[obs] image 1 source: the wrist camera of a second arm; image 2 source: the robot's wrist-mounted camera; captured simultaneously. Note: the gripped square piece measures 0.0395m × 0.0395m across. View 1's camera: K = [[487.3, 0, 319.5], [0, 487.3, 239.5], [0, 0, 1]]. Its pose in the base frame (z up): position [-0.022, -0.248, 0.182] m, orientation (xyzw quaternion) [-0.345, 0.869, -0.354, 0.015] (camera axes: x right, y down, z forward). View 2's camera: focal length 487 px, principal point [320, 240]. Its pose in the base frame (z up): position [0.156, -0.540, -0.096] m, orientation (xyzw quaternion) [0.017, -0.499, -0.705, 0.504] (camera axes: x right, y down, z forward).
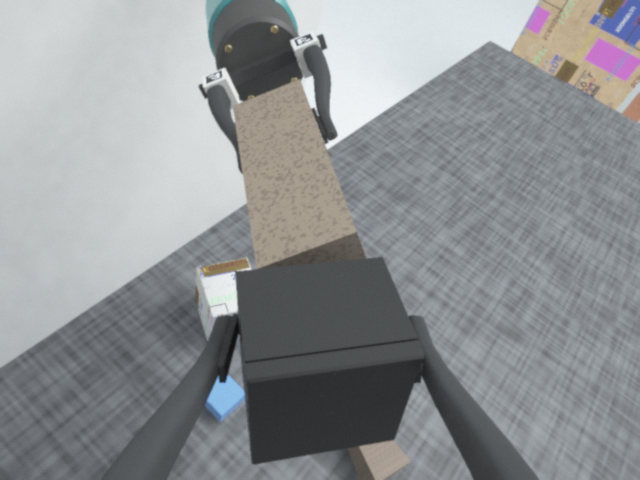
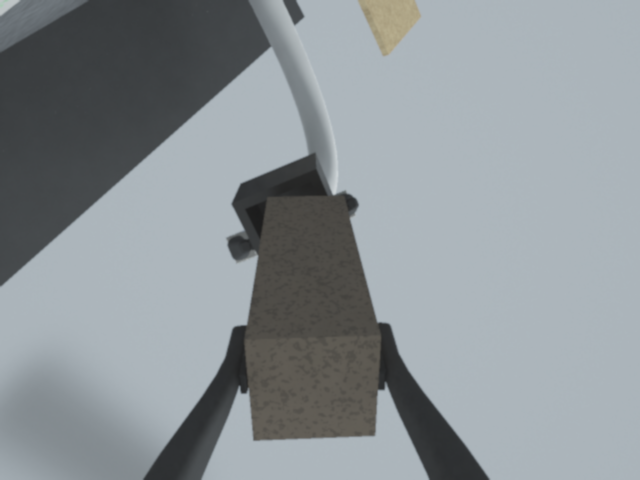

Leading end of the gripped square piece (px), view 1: [322, 281]
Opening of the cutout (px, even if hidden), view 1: [307, 312]
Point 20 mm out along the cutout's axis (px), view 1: [298, 274]
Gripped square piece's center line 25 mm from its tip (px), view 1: [310, 238]
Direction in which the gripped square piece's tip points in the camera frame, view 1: [0.20, 0.69, -0.70]
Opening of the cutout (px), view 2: [292, 226]
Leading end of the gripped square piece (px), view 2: [306, 231]
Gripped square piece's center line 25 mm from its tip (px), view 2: [307, 251]
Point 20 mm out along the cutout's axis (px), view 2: [291, 240]
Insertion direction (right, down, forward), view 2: [-0.03, -0.38, 0.92]
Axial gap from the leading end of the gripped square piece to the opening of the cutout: 14.5 mm
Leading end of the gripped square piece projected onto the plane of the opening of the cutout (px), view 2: [306, 221]
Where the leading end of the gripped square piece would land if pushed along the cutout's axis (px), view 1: [330, 309]
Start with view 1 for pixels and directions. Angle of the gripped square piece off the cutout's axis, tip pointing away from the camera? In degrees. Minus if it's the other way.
2.2
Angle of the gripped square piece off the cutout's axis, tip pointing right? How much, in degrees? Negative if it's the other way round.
-0.7
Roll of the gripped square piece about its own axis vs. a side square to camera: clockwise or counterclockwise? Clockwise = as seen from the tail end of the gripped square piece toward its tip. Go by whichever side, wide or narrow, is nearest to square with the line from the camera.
Clockwise
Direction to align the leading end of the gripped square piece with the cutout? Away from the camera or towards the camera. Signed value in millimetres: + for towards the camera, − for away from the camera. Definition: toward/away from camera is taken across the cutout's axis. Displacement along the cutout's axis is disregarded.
1.6
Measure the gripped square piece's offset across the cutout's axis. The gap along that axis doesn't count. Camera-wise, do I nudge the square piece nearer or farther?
nearer
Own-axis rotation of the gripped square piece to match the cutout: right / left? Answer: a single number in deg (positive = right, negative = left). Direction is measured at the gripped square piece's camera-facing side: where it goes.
22.0
